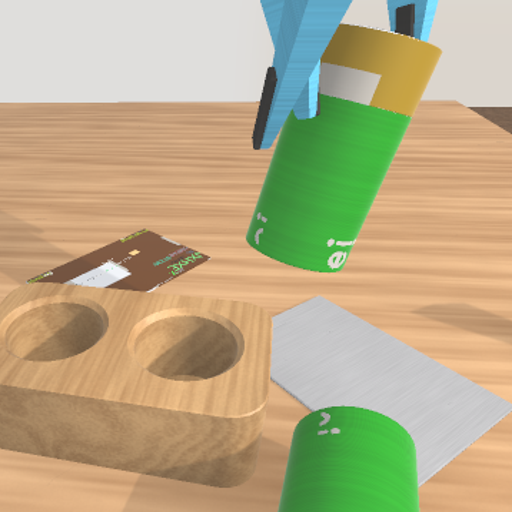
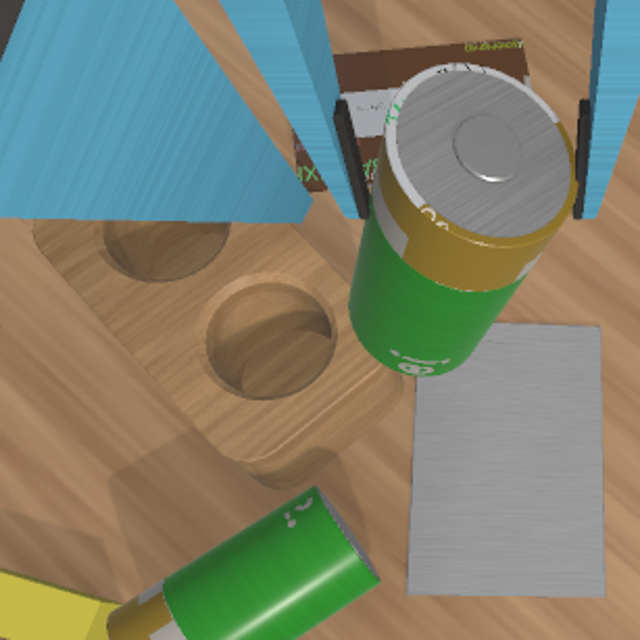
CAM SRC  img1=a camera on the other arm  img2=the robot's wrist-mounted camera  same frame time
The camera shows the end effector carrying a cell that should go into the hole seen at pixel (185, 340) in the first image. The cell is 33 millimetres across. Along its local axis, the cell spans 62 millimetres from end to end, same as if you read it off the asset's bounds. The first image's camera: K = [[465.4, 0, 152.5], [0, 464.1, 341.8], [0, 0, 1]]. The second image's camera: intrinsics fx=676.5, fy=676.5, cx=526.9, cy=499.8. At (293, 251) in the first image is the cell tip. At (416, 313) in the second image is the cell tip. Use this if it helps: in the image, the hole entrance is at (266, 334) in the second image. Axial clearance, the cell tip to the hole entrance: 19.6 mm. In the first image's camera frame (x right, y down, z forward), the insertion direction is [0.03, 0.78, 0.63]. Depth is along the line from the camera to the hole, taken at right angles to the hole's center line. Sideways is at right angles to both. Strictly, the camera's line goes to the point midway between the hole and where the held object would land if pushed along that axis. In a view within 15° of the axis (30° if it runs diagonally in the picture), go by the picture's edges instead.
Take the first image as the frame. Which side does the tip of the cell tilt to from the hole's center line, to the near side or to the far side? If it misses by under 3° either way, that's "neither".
near side

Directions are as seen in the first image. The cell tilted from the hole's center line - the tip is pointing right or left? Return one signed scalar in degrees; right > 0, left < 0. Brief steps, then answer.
Tip at (293, 251)
50 mm back along its center line: (359, 83)
If it were straight, that would be at (323, 81)
The difference has a component of 41.5 px right
At about 3.88 px/mm, that's 41.5 / 3.88 = 10.7 mm
Its upper end leans asin(10.7 / 50) = 12° that way, so its tip points left
Answer: -12

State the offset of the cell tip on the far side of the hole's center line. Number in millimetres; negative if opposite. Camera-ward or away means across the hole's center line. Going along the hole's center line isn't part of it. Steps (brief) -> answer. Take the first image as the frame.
The first image: tip at (293, 251), hole at (185, 340)
The second image: tip at (416, 313), hole at (266, 334)
Let g be the gap along the axis, d the offset away from the first image's camera, and s the offset to the right in the first image
s ≈ 31.6 mm
In the first image it looks 30.2 mm out along the axis: 0.78 g + 0.62 d - 0.08 s = 30.2
In the second image it looks 33.0 mm across the axis (right is positive): 0.99 d + 0.16 s = 33.0
Solving: g = 19.5 mm, d = 28.2 mm
Answer: 28.2

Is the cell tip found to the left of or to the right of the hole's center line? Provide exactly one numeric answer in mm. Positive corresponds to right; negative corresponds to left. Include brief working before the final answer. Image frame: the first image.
Tip at (293, 251), hole at (185, 340)
Gap along the axis ≈ 19.6 mm
Pushed straight in, it lands at (284, 300)
Its miss has a component of 94.3 px right
Scale that way ≈ 2.98 px/mm
Offset = 94.3 / 2.98 = 31.6 mm
Answer: 31.6
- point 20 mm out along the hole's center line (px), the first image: (186, 288)
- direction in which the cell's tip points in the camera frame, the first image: [-0.21, 0.84, 0.51]
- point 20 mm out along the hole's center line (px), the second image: (241, 297)
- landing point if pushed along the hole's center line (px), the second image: (423, 347)
